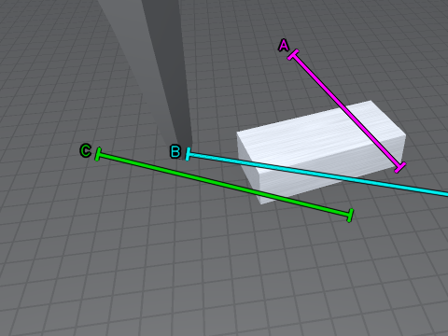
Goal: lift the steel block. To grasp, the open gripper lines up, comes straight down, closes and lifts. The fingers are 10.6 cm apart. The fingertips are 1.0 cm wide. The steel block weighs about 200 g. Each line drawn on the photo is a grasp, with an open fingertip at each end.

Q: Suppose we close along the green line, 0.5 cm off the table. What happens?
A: A finger catches its edge, and pushes it aside.
